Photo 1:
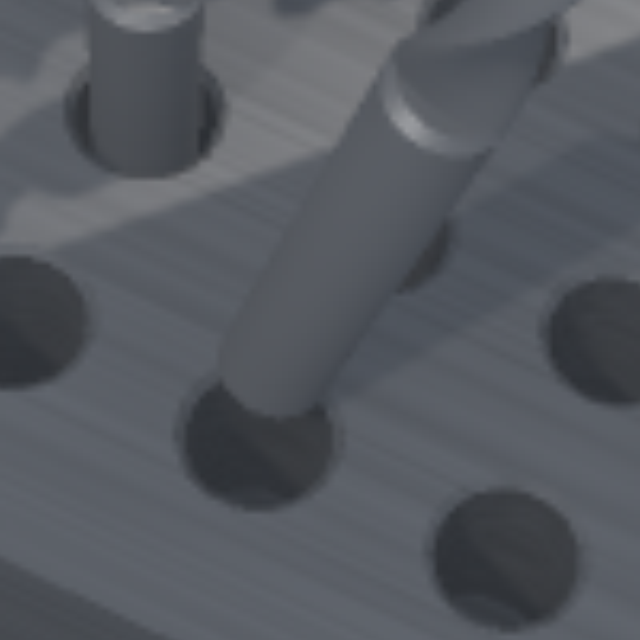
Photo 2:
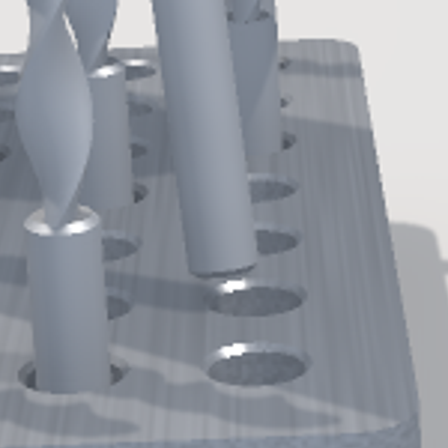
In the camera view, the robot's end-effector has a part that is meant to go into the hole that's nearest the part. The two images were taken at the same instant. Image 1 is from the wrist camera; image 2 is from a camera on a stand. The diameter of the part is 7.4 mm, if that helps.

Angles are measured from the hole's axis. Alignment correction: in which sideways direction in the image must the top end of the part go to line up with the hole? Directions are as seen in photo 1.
Left
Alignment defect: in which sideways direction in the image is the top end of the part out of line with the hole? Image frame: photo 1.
Right
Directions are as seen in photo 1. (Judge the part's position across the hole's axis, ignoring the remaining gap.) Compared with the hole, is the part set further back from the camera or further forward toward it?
Further back
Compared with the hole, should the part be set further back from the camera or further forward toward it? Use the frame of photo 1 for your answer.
Further forward
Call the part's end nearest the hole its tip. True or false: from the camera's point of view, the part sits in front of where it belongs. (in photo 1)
False
